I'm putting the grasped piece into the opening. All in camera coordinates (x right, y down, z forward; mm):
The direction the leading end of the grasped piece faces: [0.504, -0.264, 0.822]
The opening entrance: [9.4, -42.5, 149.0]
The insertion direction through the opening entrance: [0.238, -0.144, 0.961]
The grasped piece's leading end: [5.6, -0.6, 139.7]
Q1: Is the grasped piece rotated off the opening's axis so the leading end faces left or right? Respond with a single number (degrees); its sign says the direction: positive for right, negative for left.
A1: 17
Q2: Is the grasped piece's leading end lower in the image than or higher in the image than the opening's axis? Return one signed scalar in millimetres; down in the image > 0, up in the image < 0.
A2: 40.1
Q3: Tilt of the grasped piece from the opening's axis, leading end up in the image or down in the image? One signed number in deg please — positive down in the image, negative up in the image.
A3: -8
